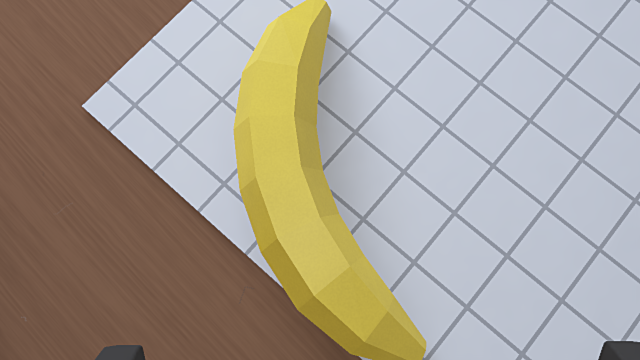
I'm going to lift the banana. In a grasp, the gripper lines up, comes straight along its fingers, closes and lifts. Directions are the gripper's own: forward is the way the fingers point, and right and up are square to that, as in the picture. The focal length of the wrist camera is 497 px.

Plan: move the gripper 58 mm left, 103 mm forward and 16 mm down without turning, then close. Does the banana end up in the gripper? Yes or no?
No
